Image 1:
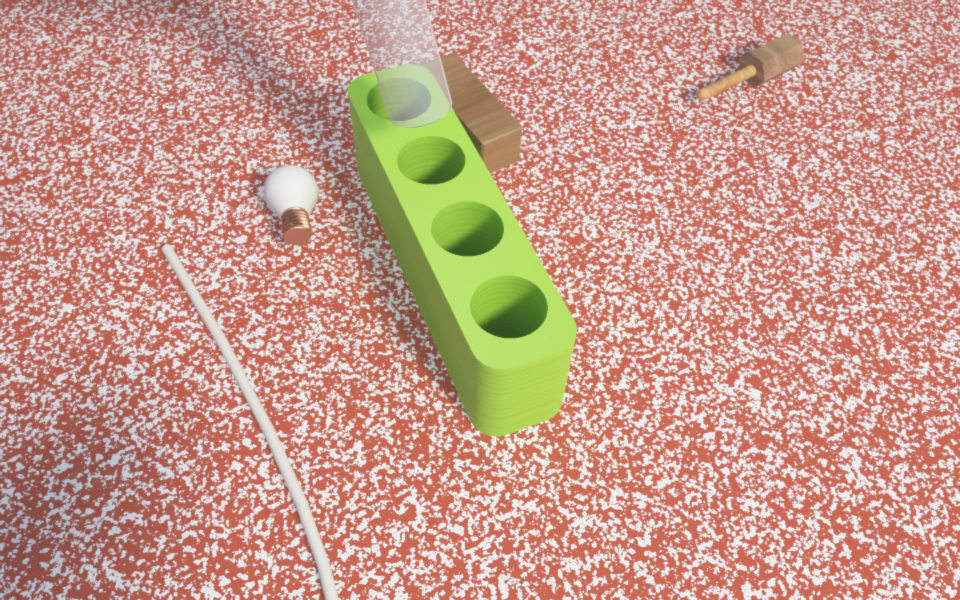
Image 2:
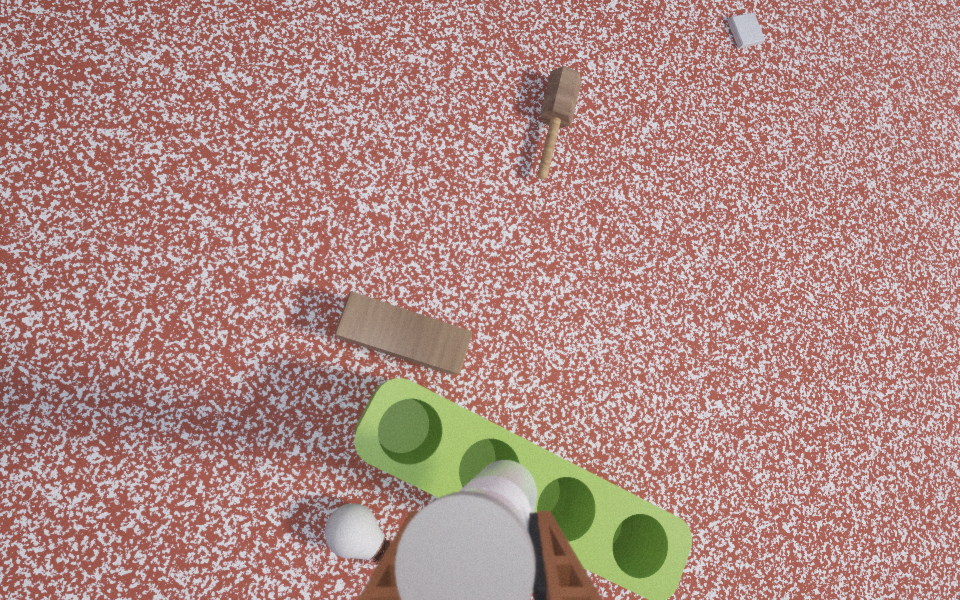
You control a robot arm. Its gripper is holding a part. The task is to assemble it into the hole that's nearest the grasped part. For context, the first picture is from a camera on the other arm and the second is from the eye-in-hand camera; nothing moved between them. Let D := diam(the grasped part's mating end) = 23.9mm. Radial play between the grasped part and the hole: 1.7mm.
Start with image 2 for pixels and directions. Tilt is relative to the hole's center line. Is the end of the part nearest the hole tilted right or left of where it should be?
right

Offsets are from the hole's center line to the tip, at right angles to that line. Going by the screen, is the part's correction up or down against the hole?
The correction is up on the screen.

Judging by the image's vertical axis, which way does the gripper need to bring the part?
Up

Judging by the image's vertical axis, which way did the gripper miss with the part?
Down
